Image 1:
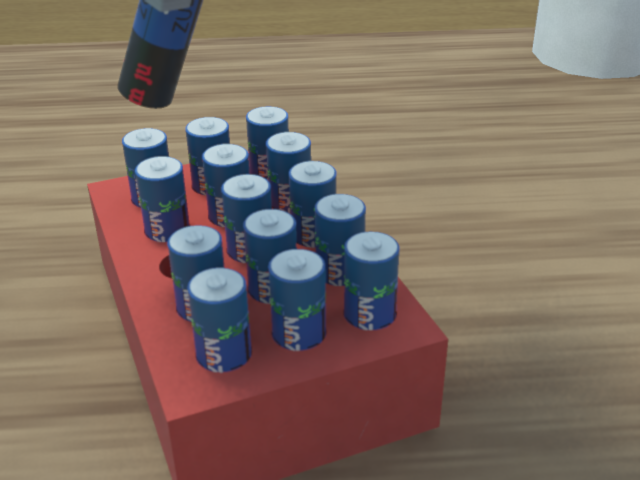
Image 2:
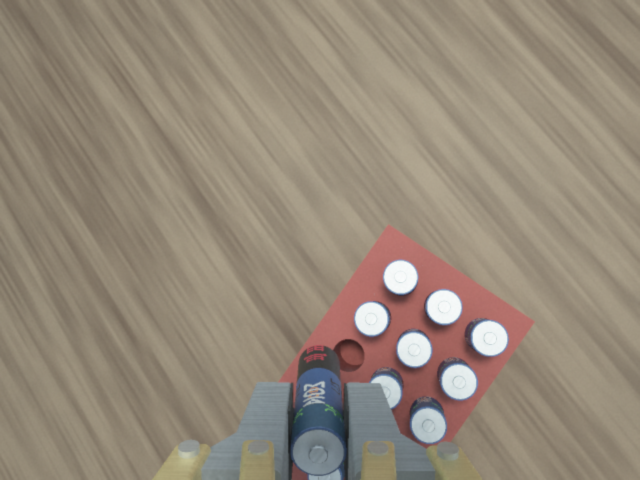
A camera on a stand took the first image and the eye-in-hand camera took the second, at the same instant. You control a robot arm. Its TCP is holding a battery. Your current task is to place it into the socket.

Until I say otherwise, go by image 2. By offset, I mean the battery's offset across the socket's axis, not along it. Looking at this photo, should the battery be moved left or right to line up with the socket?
It should be moved right.
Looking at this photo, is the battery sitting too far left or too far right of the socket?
It's sitting too far left.
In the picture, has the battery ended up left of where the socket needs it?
Yes
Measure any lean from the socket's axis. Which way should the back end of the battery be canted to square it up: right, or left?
It should be canted left.
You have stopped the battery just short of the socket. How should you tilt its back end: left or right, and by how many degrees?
Left, 9°
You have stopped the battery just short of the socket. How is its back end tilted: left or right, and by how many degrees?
Right, 9°
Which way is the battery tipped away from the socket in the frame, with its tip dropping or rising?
rising
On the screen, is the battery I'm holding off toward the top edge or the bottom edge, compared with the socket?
top
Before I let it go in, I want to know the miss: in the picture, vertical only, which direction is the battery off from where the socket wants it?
Up
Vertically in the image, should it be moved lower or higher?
Lower
